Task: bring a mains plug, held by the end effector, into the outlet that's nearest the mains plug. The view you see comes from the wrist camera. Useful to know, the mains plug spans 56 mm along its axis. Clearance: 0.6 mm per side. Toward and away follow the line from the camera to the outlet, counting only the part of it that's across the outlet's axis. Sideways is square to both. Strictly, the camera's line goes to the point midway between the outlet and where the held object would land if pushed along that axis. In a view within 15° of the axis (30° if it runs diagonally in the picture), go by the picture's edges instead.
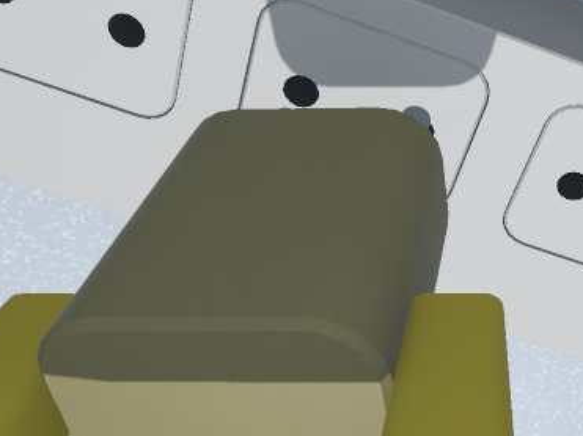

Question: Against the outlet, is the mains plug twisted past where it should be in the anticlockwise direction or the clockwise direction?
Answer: anticlockwise

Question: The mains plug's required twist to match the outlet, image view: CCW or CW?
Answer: CW

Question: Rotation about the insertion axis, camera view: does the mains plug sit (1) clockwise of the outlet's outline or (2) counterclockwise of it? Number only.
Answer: 2

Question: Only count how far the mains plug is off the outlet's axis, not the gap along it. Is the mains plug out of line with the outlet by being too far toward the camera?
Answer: Yes

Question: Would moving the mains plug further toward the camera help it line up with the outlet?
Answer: No

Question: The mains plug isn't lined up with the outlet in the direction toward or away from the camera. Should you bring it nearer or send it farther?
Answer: Farther
